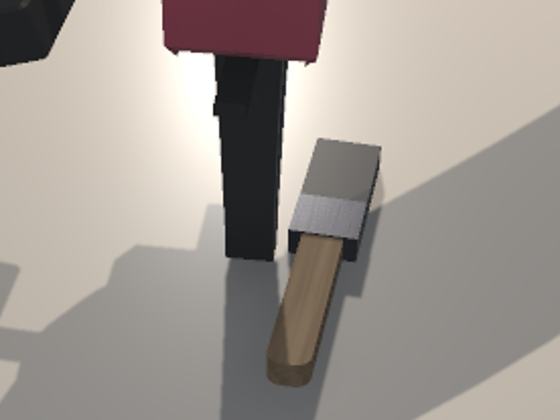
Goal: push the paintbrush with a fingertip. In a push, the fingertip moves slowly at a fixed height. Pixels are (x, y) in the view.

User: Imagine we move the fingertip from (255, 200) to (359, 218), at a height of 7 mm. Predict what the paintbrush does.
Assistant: It slides, and turns clockwise by about 25° (seen from above).

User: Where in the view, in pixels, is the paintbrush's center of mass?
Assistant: (323, 243)

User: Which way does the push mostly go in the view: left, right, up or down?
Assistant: right
